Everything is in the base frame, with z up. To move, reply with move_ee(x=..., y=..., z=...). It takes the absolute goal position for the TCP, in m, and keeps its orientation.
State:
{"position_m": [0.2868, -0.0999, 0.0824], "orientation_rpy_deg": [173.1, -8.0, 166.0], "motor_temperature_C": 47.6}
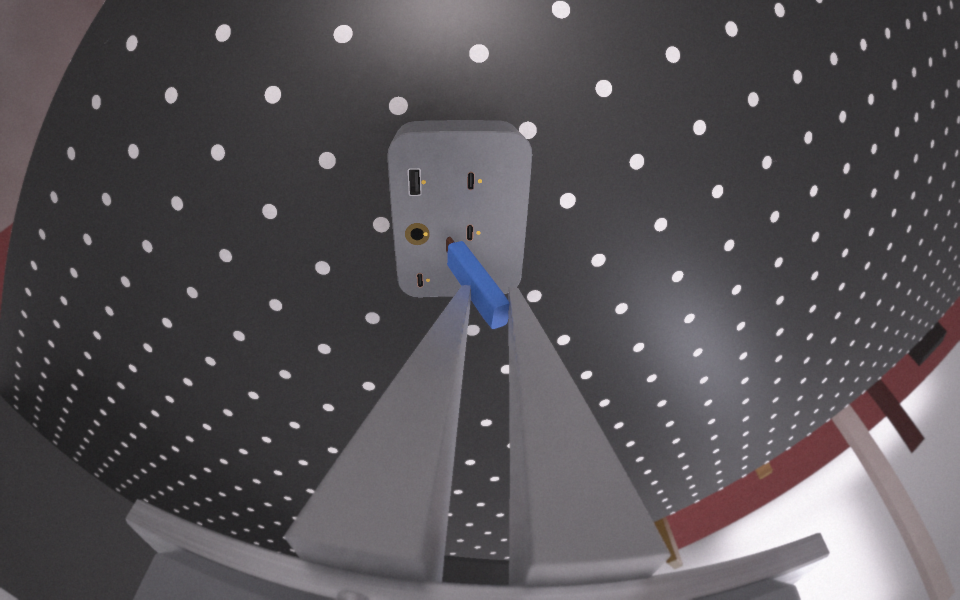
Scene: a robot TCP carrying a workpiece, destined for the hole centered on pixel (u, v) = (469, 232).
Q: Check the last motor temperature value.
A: 47.6 C
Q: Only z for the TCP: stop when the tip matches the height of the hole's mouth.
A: move_ee(x=0.2868, y=-0.0999, z=0.0607)
